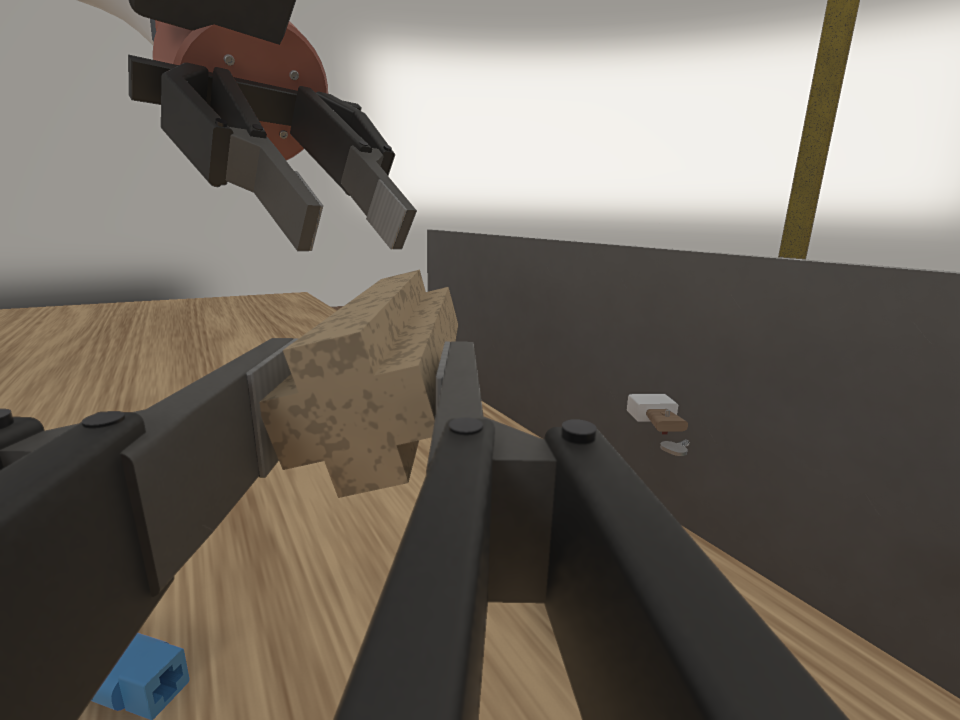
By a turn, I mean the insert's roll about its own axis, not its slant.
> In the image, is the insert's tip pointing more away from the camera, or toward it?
Away
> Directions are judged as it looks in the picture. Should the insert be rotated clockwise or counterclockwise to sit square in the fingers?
Clockwise
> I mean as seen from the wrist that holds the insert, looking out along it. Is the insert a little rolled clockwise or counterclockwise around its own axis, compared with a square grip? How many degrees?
Counterclockwise, 15°
